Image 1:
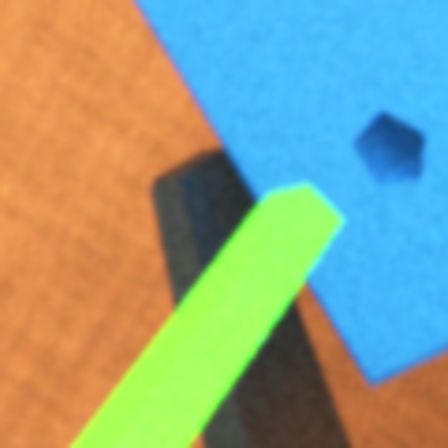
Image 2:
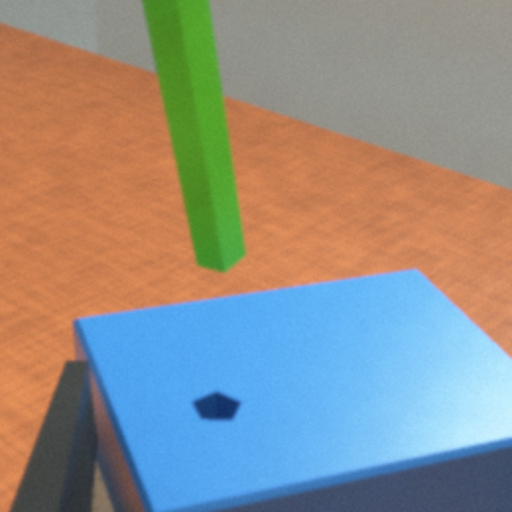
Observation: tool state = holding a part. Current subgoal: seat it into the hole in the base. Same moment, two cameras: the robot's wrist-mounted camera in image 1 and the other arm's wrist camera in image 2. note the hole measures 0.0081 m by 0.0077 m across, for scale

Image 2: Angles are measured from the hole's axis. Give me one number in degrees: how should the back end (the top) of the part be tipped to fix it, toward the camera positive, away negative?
-16°

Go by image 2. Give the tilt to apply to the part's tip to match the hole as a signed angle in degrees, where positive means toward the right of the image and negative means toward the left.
-8°

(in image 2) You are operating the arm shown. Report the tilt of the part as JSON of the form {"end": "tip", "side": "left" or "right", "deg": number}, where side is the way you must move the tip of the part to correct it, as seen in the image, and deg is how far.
{"end": "tip", "side": "left", "deg": 8}

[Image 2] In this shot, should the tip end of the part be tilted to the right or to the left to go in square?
It should be tilted to the left.

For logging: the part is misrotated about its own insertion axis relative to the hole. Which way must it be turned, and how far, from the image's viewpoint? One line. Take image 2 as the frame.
counterclockwise 28 degrees

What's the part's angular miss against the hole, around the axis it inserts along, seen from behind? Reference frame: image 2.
28 degrees clockwise

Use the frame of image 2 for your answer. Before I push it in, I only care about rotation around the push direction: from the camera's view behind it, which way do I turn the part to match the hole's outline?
Counterclockwise
